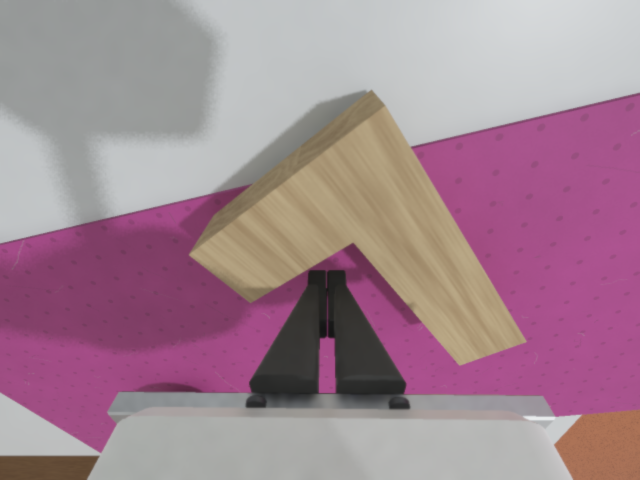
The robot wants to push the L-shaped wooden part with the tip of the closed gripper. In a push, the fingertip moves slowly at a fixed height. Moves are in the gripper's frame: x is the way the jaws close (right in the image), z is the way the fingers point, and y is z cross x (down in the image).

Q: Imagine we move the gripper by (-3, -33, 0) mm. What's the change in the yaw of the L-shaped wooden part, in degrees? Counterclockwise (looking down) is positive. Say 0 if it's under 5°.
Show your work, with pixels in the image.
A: The push goes from (326, 278) to (317, 205).
In the image, it goes mostly up.
The center of mass is at (381, 244). Projected to the push's height, it's at (382, 248).
The push's line passes left of the center of mass.
Pushing up, left of the center of mass, turns it clockwise.
Answer: -22
